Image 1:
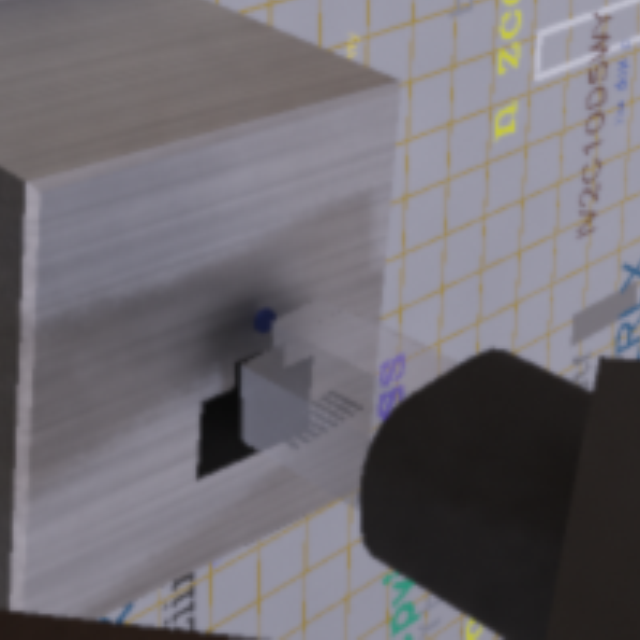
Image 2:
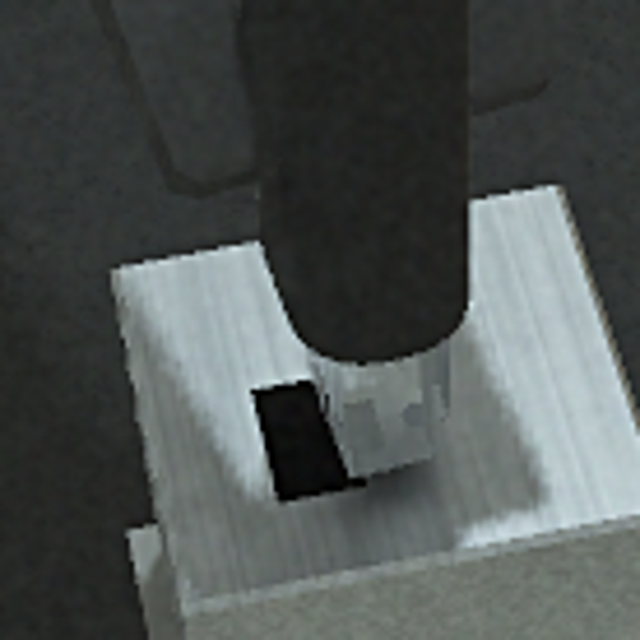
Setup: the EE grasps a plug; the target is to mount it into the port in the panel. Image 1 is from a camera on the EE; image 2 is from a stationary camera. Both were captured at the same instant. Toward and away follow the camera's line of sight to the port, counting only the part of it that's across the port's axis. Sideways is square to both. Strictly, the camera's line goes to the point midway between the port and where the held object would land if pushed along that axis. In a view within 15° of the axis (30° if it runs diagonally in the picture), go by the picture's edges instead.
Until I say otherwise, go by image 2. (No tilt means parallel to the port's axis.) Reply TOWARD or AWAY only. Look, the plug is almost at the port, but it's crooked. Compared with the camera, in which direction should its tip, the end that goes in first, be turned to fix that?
TOWARD
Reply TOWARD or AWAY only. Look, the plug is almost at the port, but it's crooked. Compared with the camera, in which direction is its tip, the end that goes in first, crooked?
AWAY
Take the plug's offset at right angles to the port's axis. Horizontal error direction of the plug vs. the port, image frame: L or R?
R
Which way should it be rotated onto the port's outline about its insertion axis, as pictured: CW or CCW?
CW
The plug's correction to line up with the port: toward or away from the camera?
Away
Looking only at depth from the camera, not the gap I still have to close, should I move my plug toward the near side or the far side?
Toward the far side.
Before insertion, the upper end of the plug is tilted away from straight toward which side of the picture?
Right
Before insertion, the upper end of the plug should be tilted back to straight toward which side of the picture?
Left
